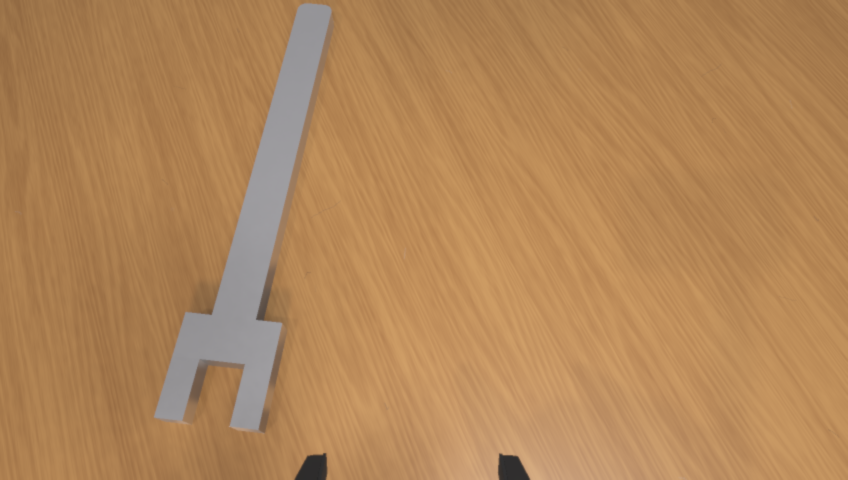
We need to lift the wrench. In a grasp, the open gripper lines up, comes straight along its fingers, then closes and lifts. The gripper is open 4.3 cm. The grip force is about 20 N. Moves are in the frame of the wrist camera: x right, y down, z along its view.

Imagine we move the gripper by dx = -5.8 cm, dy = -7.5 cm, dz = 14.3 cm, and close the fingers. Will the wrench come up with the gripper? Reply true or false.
false

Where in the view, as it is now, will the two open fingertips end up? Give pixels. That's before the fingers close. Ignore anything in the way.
(259, 202) and (345, 202)

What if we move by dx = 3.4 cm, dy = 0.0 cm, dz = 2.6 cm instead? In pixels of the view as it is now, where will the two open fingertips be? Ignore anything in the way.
(458, 428) and (602, 428)

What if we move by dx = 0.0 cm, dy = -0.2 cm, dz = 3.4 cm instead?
(345, 414) and (484, 414)

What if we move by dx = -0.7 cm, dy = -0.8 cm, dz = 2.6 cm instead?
(319, 399) and (464, 400)
